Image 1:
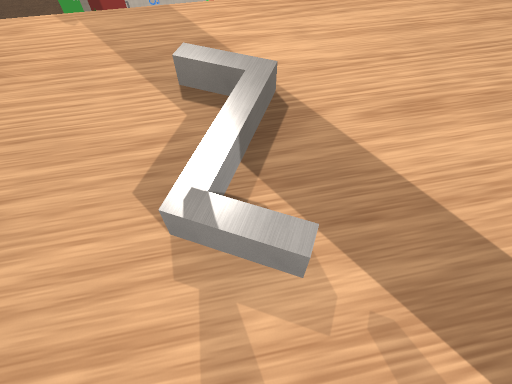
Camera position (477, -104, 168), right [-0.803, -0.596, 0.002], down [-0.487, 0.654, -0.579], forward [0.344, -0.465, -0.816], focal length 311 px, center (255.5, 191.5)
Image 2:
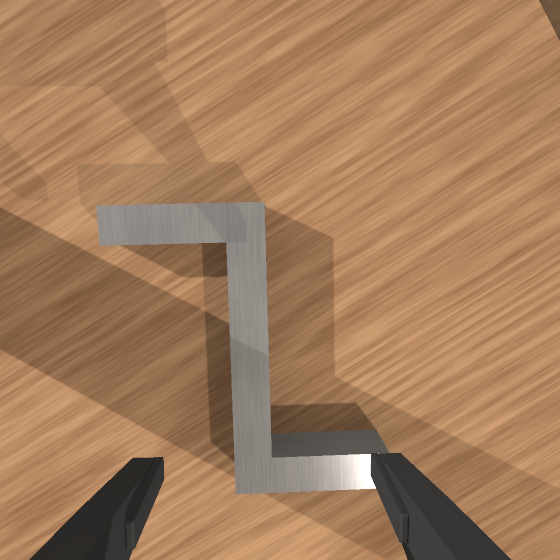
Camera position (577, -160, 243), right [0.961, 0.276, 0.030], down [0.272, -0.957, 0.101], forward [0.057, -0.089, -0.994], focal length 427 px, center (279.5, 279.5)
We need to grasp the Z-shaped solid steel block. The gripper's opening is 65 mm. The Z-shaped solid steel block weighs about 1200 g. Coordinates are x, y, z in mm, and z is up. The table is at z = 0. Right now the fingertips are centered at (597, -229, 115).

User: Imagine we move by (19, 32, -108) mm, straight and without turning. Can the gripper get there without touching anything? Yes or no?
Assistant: No

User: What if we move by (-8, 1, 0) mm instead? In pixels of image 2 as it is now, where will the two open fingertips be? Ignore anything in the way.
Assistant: (141, 457) and (348, 453)

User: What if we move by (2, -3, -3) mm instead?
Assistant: (169, 471) and (370, 467)

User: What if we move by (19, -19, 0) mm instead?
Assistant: (208, 535) and (409, 531)
